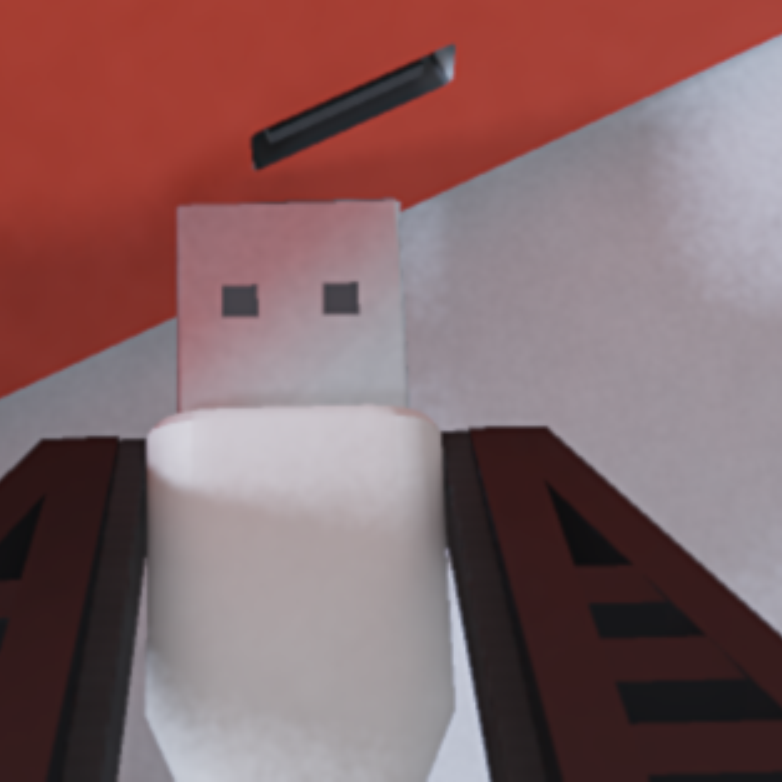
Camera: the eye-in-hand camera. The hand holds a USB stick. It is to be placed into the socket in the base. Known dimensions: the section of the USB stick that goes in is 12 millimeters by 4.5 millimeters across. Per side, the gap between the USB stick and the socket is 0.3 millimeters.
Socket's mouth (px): [353, 108]
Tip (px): [288, 214]
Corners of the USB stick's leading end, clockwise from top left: [176, 202], [399, 196], [395, 226], [181, 232]
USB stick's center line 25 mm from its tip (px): [300, 683]
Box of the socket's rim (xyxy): [249, 40, 456, 173]
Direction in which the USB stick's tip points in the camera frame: [-0.02, -0.92, 0.38]
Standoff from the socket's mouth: 3.7 mm
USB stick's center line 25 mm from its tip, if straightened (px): [509, 629]
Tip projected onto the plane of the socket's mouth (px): [258, 159]
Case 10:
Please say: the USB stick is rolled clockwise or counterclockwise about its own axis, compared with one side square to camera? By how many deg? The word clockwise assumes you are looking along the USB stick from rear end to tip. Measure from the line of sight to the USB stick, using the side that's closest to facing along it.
0 degrees
